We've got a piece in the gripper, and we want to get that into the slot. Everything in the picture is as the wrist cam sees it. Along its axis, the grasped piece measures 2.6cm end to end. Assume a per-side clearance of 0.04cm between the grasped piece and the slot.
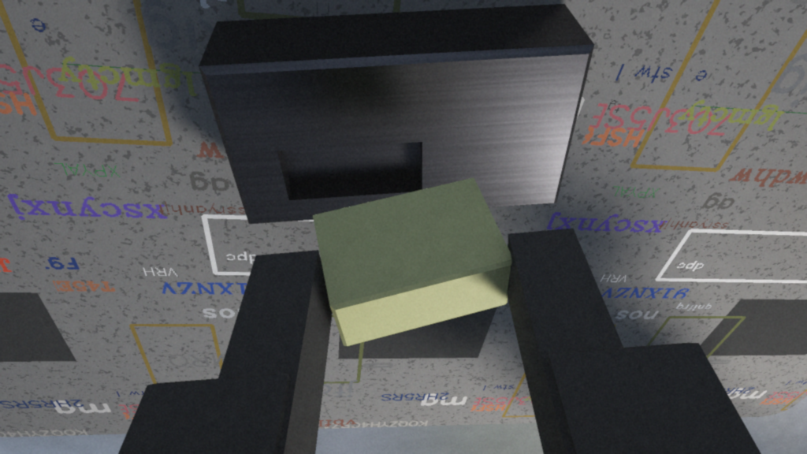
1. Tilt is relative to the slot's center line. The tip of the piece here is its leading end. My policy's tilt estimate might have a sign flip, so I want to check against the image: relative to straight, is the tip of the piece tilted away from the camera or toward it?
The tip is tilted toward the camera.

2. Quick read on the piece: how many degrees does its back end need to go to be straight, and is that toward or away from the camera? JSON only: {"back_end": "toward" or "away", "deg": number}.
{"back_end": "toward", "deg": 4.9}

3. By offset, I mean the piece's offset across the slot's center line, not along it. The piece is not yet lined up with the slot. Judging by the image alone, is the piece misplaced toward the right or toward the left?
Toward the right

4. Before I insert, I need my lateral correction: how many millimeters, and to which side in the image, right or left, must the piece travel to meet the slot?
11 mm, left

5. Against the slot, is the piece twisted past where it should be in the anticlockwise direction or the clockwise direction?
anticlockwise

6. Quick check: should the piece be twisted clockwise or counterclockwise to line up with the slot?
clockwise

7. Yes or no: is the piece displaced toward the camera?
Yes

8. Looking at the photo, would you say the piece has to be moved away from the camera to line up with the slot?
Yes

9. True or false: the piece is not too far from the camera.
True

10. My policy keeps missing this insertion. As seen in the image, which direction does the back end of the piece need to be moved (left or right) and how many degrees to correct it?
Left, 9.8 degrees

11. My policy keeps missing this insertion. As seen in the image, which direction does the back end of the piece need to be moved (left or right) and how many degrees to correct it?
Left, 9.8 degrees

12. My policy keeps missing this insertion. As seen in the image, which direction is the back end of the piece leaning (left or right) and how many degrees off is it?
Right, 9.8 degrees
